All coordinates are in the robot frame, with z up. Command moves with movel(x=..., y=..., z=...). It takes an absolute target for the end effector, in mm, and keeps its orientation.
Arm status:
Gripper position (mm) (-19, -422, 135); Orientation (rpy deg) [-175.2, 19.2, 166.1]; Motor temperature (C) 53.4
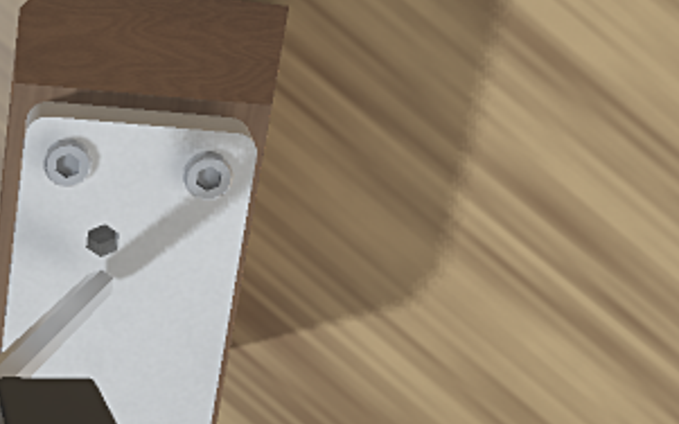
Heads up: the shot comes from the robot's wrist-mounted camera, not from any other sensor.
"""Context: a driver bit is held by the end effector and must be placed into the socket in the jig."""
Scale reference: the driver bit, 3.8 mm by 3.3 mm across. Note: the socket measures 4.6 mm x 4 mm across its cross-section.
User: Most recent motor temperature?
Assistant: 53.4 C

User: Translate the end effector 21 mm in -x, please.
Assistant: movel(x=-40, y=-422, z=135)
